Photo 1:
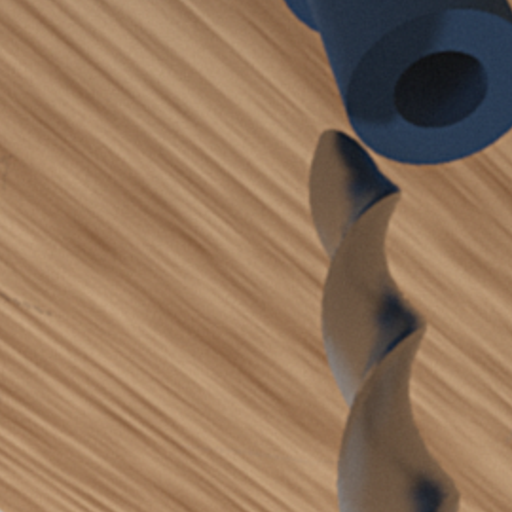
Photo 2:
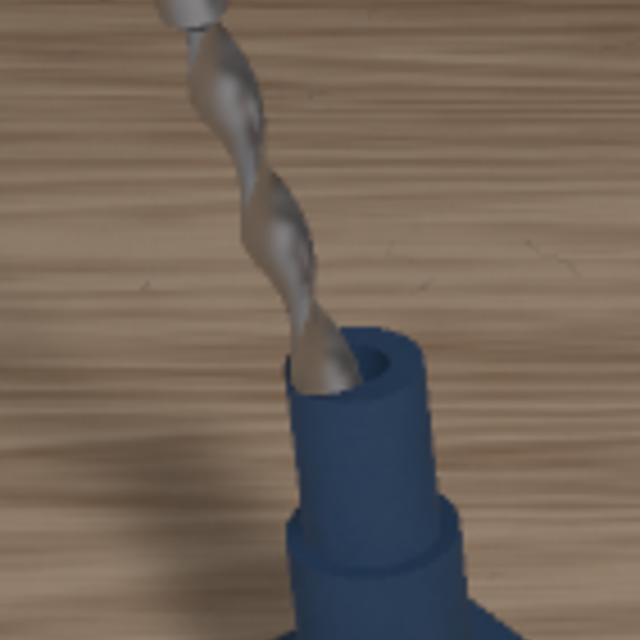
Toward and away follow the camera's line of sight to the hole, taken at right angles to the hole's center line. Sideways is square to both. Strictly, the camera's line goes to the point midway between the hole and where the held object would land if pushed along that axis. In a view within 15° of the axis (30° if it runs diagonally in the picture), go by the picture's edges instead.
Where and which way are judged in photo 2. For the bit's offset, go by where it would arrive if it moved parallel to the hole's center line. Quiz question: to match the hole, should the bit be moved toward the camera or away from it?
Away from it
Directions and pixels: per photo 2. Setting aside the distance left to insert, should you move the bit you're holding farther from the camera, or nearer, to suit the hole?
Farther
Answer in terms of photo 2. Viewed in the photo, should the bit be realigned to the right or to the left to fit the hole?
Right
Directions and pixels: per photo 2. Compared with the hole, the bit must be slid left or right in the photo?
Right
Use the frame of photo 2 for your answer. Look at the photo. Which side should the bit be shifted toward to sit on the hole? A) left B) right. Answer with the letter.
B
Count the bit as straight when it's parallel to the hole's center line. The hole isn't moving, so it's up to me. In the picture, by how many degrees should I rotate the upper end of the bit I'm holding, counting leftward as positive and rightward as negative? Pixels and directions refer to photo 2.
-10.9°
